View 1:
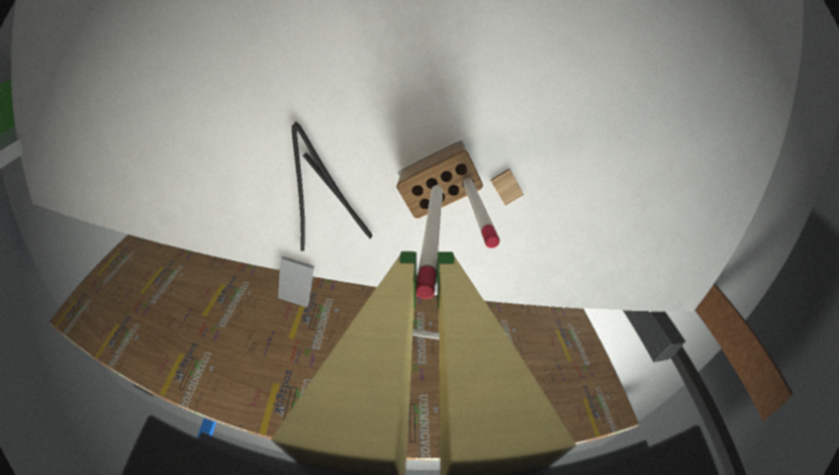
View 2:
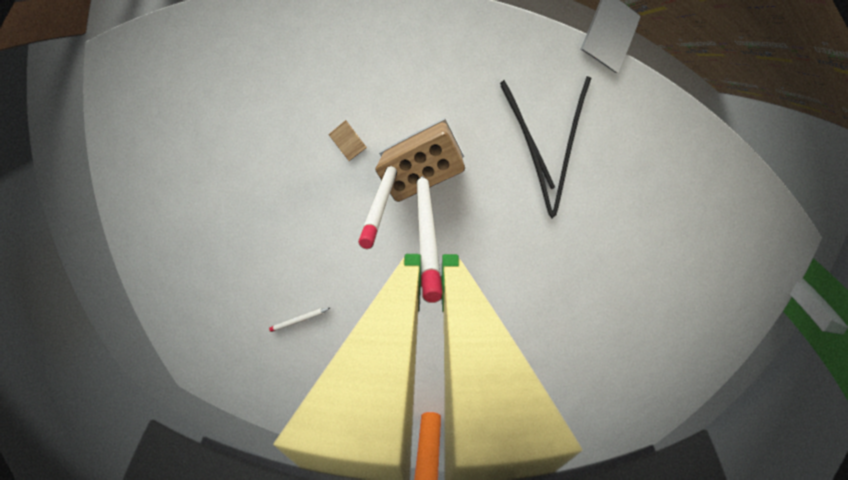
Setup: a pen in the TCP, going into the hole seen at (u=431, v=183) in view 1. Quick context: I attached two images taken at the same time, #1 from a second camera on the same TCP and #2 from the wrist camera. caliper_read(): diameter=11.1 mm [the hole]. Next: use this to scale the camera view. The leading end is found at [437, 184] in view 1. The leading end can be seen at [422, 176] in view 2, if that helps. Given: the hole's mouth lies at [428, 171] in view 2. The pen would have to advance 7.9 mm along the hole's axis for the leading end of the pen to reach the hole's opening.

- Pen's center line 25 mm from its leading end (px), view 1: [436, 194]
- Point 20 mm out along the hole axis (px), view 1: [432, 190]
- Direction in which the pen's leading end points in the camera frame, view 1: [0.09, -0.48, 0.87]
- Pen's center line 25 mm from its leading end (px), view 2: [423, 187]
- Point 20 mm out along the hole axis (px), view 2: [427, 180]
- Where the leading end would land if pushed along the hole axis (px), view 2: [422, 173]
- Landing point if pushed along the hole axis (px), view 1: [437, 182]
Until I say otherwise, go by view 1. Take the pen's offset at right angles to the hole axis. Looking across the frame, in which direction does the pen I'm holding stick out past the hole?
To the right.
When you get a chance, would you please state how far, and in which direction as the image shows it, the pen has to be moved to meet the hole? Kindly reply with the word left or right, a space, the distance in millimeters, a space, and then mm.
left 5.1 mm
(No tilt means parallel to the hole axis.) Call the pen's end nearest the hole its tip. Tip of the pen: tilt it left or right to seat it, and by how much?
Left by 3.9°
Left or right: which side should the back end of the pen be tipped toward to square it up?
Right
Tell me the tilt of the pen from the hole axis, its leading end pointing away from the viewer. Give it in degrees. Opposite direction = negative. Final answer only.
-0.7
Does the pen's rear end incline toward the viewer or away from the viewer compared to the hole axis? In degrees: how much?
0.7 degrees away
